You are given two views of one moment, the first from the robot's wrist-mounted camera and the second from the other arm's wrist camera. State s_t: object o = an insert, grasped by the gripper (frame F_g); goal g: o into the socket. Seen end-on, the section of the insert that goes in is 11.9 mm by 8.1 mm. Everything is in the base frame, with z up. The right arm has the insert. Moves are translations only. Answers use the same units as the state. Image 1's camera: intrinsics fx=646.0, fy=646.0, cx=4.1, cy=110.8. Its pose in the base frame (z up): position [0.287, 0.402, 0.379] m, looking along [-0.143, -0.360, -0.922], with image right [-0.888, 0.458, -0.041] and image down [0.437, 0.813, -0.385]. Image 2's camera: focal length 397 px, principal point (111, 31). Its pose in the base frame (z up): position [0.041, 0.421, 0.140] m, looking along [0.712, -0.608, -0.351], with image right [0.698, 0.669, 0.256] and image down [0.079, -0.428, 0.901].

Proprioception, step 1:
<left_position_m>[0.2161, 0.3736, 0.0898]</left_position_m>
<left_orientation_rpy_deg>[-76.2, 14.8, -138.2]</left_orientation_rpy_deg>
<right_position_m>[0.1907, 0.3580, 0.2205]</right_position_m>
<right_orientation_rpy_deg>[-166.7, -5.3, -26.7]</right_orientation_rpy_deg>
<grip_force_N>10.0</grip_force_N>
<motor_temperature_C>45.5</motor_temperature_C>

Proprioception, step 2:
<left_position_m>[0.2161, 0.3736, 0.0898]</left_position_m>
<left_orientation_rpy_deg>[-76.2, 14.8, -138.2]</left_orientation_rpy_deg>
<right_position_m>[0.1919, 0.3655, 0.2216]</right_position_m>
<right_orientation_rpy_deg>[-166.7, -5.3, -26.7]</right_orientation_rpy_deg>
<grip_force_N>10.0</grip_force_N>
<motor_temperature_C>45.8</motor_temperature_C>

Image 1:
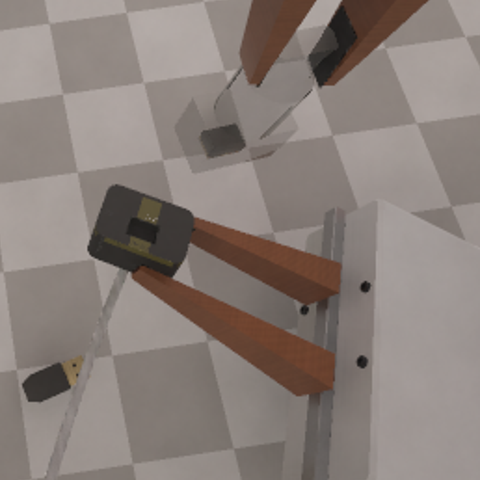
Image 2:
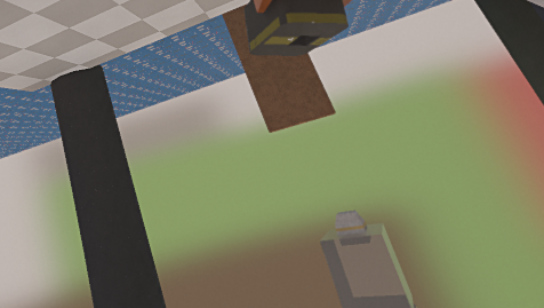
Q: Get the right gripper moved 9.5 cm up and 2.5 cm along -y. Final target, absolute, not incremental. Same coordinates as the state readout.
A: [0.1919, 0.3405, 0.3166]
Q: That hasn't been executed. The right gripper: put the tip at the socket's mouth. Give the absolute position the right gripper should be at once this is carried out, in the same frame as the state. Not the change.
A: [0.2127, 0.3708, 0.1591]
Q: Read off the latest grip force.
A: 10.0 N
